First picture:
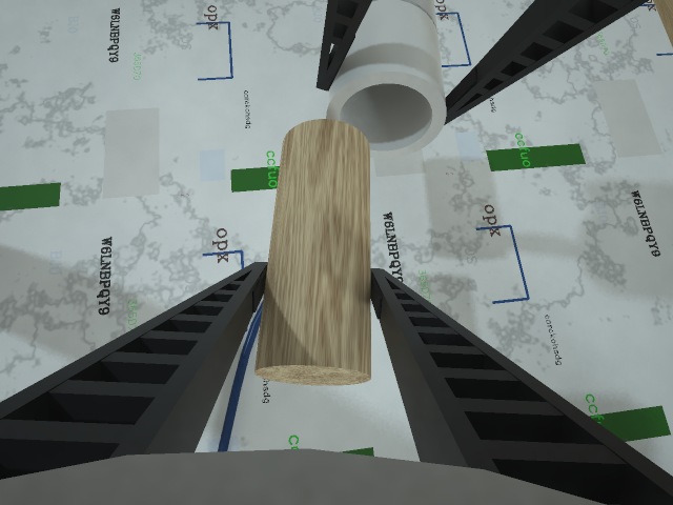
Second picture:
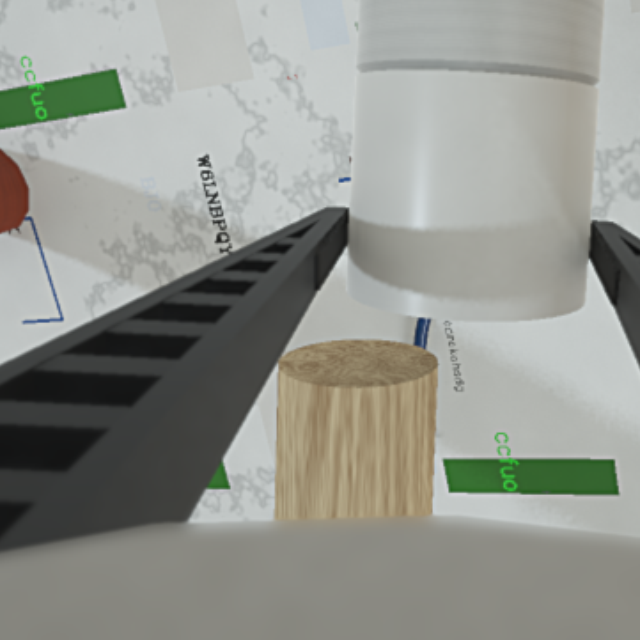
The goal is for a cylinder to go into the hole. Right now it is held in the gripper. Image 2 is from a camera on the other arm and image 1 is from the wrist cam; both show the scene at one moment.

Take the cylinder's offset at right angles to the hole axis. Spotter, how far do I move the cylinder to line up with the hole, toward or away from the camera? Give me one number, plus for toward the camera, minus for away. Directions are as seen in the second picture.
+8 mm
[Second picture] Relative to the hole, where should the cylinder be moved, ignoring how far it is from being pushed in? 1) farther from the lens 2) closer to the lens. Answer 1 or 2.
2
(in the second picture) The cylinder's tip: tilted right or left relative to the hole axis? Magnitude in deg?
1 deg left
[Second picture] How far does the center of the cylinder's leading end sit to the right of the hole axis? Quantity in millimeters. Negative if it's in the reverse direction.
-20
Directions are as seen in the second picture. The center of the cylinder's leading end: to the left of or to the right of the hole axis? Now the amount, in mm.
20 mm left
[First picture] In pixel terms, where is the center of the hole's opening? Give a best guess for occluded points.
(385, 120)
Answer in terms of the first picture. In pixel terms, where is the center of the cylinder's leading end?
(326, 150)
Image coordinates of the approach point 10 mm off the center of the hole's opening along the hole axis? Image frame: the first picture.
(385, 141)
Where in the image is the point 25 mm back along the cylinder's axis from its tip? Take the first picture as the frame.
(322, 210)
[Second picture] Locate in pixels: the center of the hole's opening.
(466, 291)
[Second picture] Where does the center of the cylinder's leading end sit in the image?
(359, 360)
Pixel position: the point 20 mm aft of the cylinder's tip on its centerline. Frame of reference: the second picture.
(356, 458)
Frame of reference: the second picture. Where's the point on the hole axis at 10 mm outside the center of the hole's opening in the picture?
(463, 343)
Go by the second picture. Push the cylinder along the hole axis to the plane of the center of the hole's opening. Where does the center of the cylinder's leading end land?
(363, 280)
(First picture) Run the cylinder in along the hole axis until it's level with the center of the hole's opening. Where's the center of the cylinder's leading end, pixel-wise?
(328, 116)
